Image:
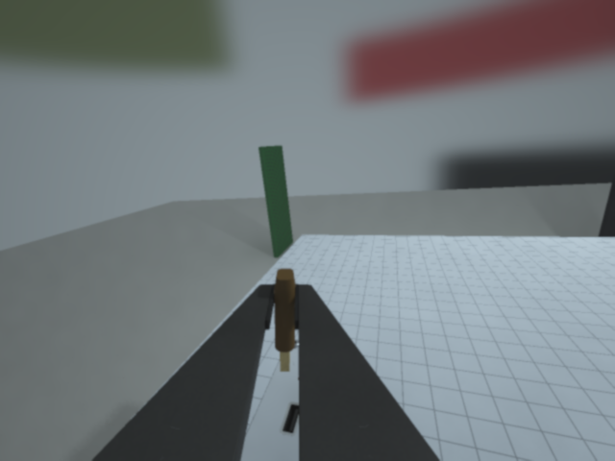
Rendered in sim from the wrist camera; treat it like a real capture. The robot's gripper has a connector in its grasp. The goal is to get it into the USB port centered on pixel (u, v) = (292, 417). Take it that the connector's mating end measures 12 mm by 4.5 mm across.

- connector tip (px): [285, 362]
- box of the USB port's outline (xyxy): [282, 404, 301, 433]
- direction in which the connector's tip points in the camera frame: [-0.01, 0.97, 0.25]
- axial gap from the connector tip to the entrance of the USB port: 10.7 mm
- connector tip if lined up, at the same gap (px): [289, 399]
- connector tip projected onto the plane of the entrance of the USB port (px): [287, 379]

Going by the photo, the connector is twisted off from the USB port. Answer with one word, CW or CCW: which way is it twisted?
CCW

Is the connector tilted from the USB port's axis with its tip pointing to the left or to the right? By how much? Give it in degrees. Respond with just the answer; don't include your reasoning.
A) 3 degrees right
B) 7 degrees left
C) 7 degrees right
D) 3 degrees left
B

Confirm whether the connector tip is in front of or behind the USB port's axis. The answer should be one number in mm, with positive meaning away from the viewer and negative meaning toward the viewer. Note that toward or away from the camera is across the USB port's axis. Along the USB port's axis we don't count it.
19.9

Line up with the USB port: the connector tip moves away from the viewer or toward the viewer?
toward

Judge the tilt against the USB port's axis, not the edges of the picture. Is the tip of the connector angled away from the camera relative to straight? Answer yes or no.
no

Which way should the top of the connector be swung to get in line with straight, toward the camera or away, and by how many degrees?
Toward the camera, 2°

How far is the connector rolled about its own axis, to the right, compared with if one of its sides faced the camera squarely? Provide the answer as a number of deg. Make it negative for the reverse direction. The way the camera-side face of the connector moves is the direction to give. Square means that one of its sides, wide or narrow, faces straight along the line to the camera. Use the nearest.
-3
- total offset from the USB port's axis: 19.9 mm
